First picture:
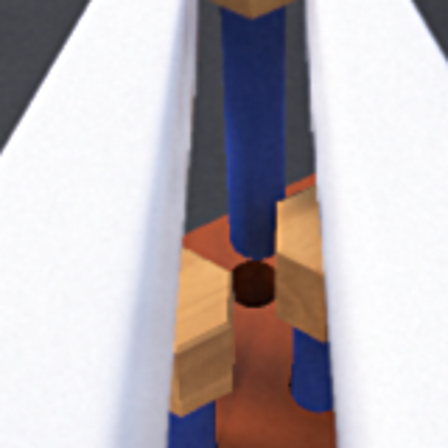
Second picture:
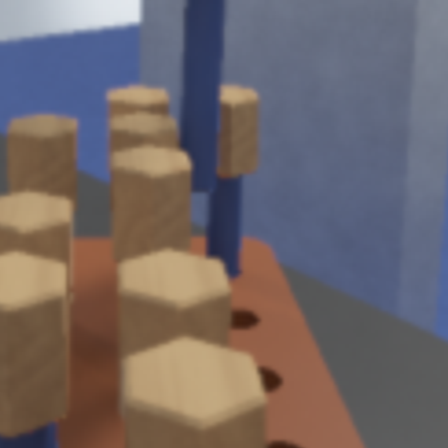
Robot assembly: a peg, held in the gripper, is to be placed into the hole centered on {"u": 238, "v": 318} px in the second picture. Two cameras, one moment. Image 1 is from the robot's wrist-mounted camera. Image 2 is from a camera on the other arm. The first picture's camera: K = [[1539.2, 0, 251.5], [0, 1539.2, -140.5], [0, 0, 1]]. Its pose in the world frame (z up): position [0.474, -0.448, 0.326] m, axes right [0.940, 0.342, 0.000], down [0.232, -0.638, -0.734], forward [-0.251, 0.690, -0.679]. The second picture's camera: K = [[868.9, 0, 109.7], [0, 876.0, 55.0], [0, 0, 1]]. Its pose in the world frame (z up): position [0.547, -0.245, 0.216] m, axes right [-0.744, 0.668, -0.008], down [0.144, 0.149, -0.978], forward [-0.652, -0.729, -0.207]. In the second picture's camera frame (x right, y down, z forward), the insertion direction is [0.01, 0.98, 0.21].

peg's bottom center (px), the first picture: [257, 237]
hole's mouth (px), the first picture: [253, 284]
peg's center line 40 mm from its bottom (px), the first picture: [253, 18]
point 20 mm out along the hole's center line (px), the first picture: [253, 200]
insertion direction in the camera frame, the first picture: [0.00, 0.73, 0.68]
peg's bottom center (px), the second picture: [196, 186]
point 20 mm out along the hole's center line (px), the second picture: [241, 214]
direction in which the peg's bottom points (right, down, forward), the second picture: [-0.02, 0.98, 0.21]
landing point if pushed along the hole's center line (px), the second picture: [195, 309]
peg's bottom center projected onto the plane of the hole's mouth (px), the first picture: [257, 338]
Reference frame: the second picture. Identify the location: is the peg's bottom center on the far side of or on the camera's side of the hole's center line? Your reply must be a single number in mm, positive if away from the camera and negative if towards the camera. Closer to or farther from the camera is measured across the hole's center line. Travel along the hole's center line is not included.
2.5
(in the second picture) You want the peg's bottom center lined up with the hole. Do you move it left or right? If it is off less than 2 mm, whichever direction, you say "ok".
right
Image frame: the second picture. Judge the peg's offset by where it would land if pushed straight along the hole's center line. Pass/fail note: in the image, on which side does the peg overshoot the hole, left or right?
Left
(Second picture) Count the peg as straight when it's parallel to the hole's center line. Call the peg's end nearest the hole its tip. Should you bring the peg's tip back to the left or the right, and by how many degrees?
The right, 2°
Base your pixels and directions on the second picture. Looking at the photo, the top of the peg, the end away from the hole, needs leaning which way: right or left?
left
